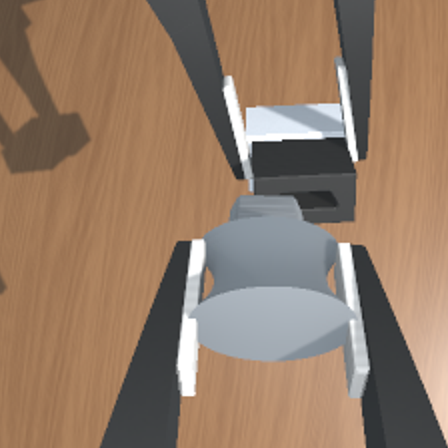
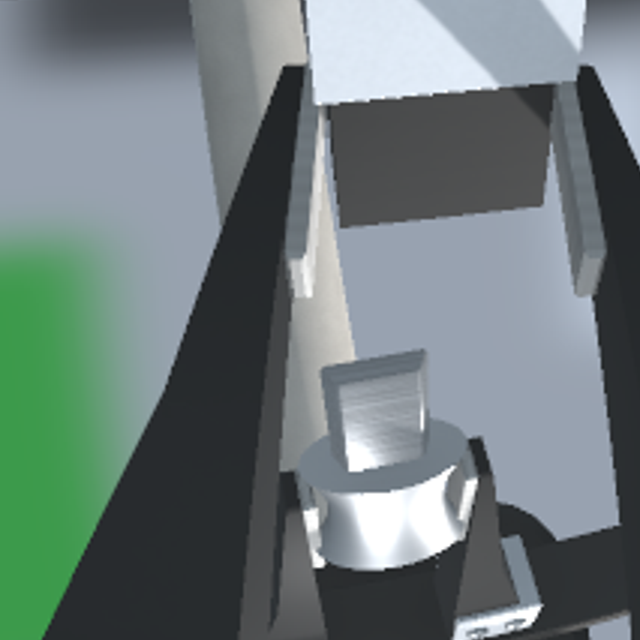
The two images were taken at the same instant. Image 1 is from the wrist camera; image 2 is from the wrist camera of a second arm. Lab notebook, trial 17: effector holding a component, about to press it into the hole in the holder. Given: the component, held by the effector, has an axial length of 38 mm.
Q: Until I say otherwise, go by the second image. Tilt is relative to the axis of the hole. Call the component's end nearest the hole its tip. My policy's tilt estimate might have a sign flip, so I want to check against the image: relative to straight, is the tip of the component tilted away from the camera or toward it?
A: The tip is tilted away from the camera.

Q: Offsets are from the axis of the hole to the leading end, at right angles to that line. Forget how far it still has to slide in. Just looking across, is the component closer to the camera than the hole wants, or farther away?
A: closer

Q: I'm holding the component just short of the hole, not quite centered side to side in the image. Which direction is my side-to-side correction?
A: Rightward.

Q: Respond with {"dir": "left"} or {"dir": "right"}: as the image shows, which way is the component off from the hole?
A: {"dir": "left"}
